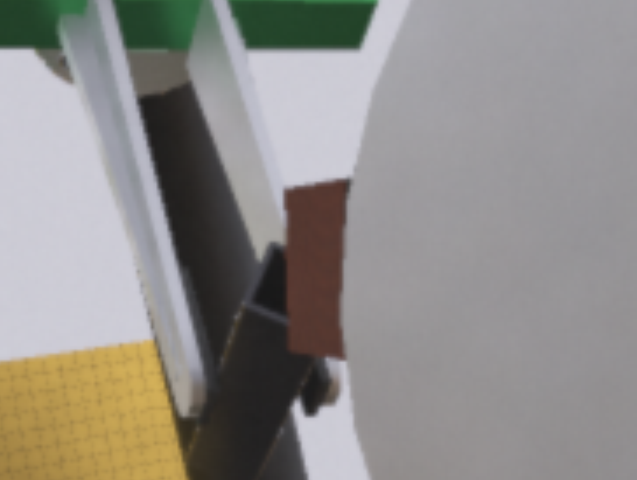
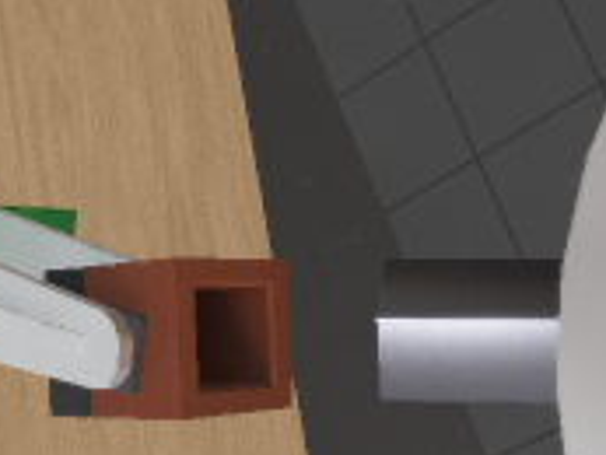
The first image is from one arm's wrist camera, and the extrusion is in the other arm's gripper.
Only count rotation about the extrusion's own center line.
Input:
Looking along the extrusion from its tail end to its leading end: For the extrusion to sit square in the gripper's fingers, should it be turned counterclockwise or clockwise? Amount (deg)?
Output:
33° clockwise

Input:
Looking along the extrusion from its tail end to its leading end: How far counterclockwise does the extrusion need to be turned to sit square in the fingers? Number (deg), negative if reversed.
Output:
-33

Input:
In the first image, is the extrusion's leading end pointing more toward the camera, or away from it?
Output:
Toward
